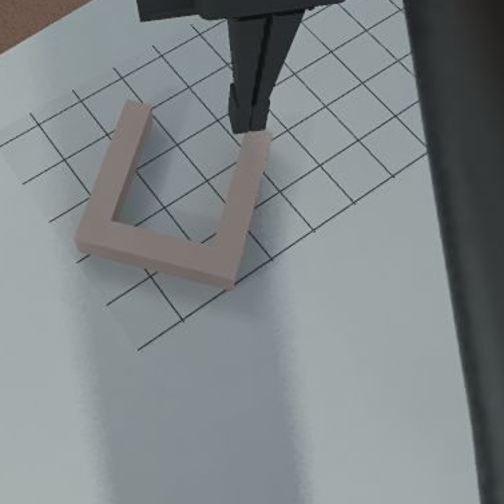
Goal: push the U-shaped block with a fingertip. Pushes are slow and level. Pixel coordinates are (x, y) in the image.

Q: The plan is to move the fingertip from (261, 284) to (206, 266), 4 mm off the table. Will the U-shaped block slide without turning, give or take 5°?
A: No.
